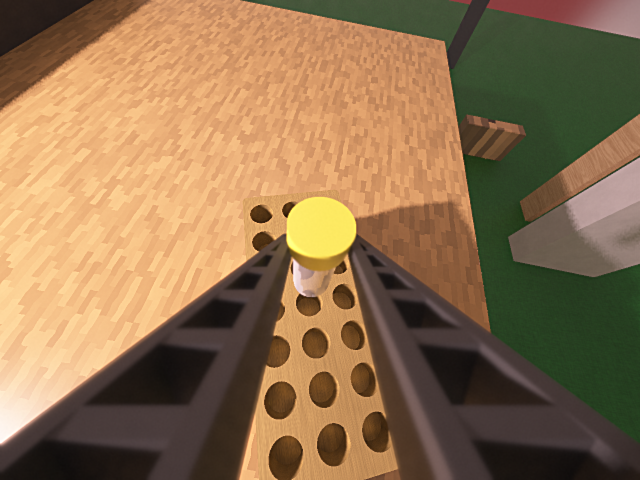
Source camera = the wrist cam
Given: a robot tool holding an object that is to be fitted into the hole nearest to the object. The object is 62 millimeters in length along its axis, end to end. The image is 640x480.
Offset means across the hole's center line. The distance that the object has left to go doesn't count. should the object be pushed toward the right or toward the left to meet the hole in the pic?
toward the right
